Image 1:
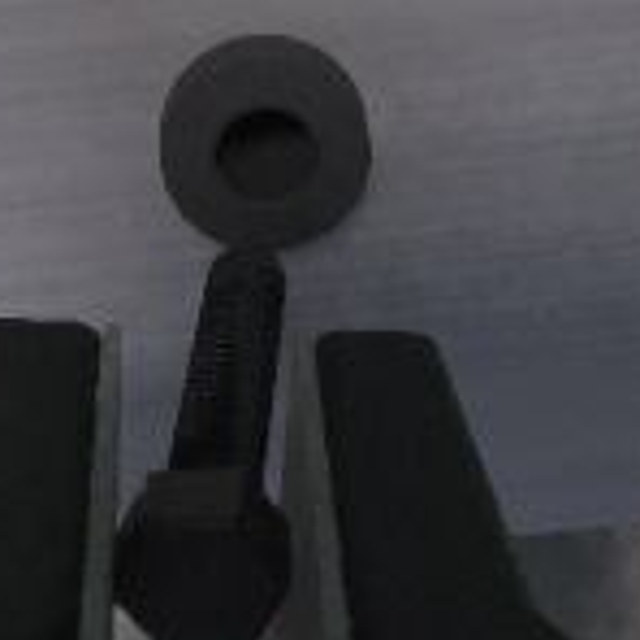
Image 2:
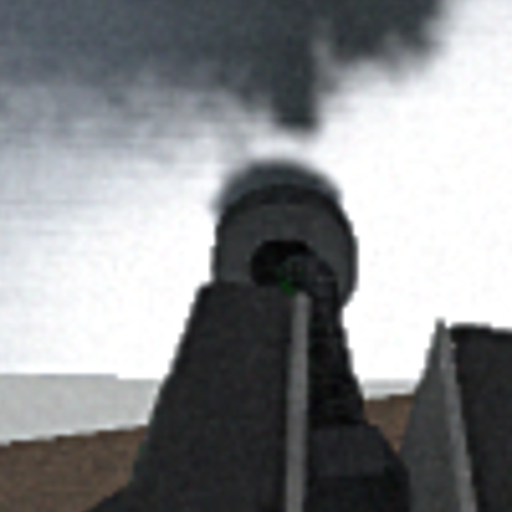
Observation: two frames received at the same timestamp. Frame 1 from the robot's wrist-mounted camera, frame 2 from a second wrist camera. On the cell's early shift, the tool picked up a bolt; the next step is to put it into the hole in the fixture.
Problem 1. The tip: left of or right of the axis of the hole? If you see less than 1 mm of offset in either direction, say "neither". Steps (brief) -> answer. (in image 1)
Tip at [247, 279], hole at [266, 158]
Gap along the axis ≈ 9.6 mm
Pushed straight in, it lands at [243, 217]
Its miss has a component of 27.9 px left
Scale that way ≈ 13.16 px/mm
Offset = 27.9 / 13.16 = 2.1 mm
Answer: Left

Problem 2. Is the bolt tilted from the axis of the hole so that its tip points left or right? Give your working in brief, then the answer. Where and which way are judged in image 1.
Tip at [247, 279]
30 mm back along its center line: [205, 533]
If it were straight, that would be at [264, 535]
The difference has a component of 57.7 px left
At about 17.39 px/mm, that's 57.7 / 17.39 = 3.3 mm
Its back end leans asin(3.3 / 30) = 6° that way, so its tip points right
Answer: Right

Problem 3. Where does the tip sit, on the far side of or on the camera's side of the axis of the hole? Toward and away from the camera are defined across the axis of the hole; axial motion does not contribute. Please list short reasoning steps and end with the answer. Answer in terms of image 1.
Image 1: tip at [247, 279], hole at [266, 158]
Image 2: tip at [305, 278], hole at [284, 271]
Let g be the gap along the axis, d the offset away from image 1's camera, and s the offset to the right in image 1
s ≈ -2.1 mm
In image 1 it looks 8.4 mm out along the axis: 0.43 g + 0.9 d + 0.02 s = 8.4
In image 2 it looks 0.5 mm out along the axis: 0.49 g - 0.87 d + 0.02 s = 0.5
Solving: g = 9.6 mm, d = 4.8 mm
Answer: Far side
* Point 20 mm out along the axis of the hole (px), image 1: [279, 290]
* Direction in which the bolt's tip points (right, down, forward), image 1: [0.06, -0.54, 0.84]
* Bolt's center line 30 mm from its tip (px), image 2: [341, 473]
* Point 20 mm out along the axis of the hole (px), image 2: [278, 378]
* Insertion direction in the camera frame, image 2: [-0.05, -0.55, 0.84]
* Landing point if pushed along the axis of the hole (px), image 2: [306, 232]
